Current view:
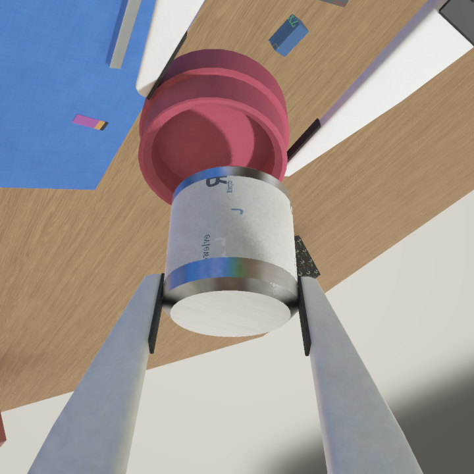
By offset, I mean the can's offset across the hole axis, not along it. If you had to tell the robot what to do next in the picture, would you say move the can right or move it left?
I'd say move it left.
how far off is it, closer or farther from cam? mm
farther, 2.1 mm
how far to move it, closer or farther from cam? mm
closer, 2.1 mm
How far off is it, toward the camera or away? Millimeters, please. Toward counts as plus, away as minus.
-2.1 mm
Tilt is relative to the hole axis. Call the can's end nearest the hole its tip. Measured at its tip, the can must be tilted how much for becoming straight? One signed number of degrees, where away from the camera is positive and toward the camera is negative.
+11°
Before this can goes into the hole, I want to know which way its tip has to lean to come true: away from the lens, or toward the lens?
Away from the lens
